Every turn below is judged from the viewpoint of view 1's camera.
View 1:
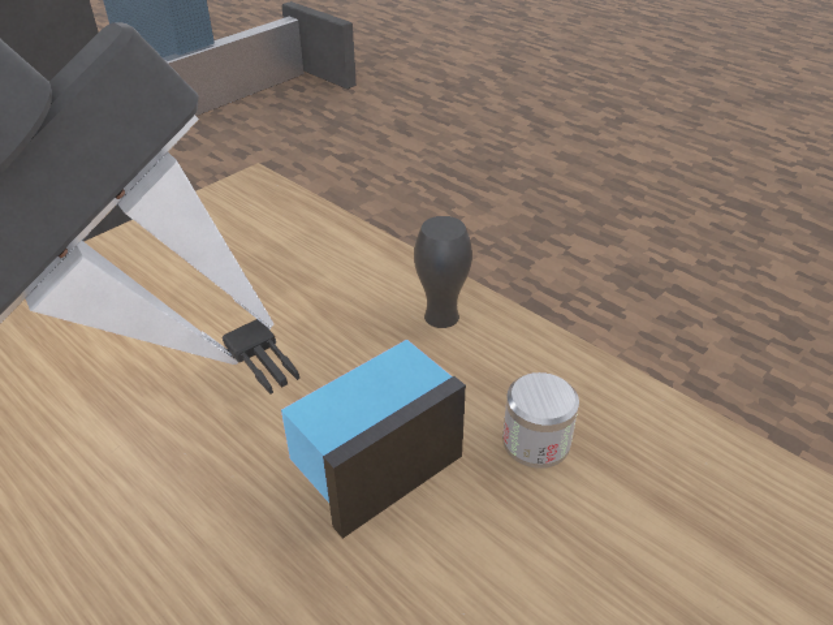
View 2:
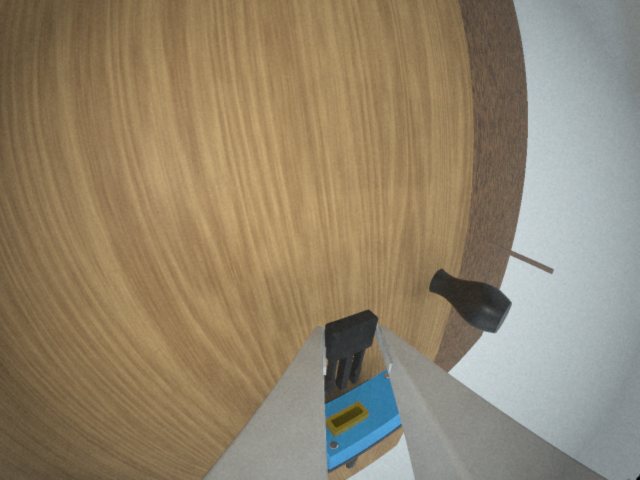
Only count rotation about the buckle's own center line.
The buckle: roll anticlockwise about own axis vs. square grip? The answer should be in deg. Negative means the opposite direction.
-27.7
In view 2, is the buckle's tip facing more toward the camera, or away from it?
away
